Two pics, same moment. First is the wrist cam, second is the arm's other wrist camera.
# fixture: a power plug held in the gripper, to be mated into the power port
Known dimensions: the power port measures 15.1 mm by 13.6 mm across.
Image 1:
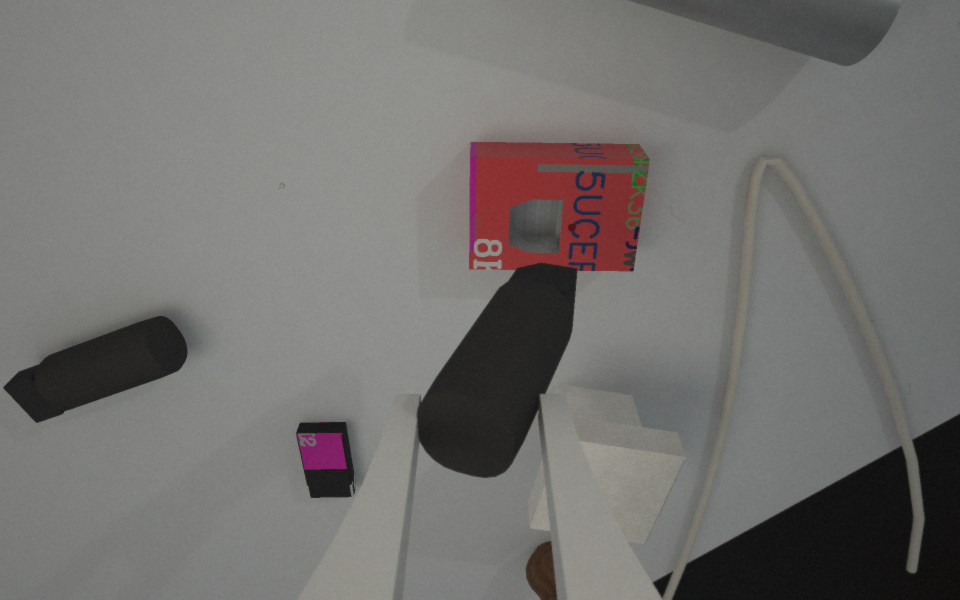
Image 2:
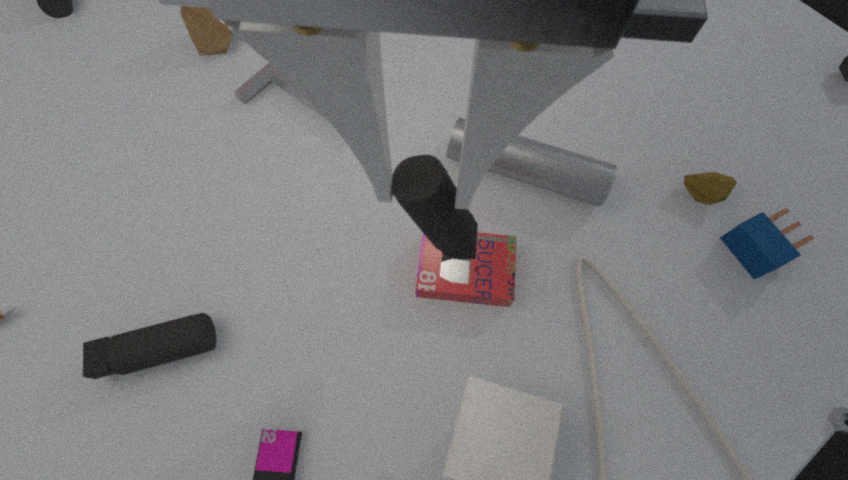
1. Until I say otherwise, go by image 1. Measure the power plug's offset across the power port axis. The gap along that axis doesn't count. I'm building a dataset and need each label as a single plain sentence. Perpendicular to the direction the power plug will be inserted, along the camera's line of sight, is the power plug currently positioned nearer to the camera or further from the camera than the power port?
It is positioned further from the camera.
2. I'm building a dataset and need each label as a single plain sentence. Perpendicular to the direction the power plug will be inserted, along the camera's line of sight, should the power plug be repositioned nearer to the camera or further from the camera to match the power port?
It should be repositioned nearer to the camera.
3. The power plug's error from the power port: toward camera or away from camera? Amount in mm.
Away from camera, 1.4 mm.
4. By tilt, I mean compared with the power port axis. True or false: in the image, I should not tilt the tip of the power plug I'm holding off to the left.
False
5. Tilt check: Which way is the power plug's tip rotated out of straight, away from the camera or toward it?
The tip is rotated 4° away from the camera.
